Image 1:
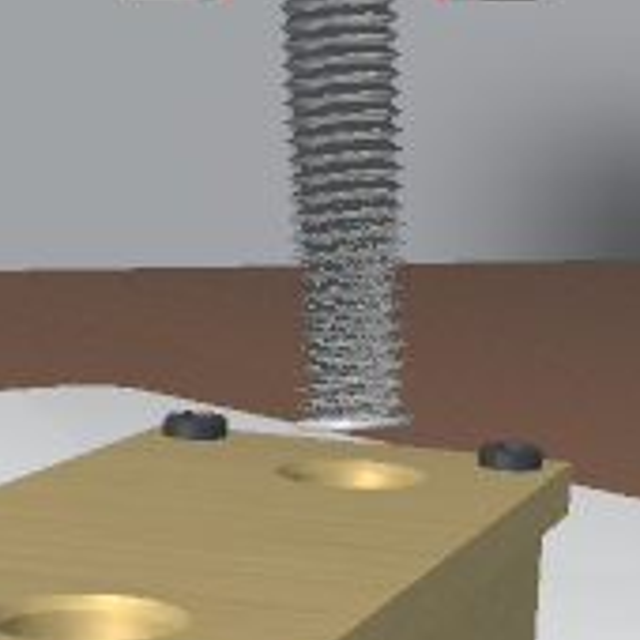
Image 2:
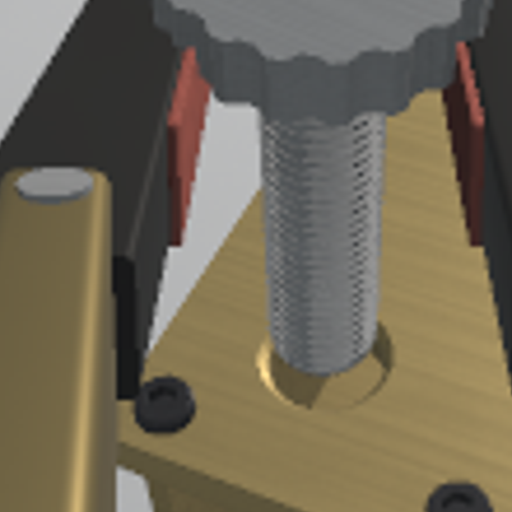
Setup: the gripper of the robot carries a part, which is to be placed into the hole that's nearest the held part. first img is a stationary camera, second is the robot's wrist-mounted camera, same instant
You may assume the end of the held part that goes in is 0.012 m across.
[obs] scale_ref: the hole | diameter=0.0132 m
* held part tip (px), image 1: [354, 428]
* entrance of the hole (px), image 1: [351, 473]
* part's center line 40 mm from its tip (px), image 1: [340, 30]
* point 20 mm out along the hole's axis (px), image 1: [363, 276]
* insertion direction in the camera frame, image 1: [-0.07, 0.99, 0.12]
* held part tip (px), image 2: [323, 330]
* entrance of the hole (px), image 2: [326, 356]
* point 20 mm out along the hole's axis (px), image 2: [312, 238]
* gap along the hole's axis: 5 mm
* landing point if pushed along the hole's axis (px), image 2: [326, 356]
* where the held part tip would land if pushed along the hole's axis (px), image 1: [351, 473]

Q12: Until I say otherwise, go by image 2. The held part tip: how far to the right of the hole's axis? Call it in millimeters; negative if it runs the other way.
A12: 0

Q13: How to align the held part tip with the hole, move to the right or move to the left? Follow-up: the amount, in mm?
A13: 0 mm

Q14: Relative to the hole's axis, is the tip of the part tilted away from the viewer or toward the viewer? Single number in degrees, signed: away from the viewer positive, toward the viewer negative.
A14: 9

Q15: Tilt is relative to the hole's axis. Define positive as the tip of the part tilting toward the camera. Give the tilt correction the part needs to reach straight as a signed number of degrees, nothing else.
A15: 9

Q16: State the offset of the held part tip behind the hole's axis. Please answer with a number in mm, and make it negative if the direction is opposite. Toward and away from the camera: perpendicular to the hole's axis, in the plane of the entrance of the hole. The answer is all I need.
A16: 0

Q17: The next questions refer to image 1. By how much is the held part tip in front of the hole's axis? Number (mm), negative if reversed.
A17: 0

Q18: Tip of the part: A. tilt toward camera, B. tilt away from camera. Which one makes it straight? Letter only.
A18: B
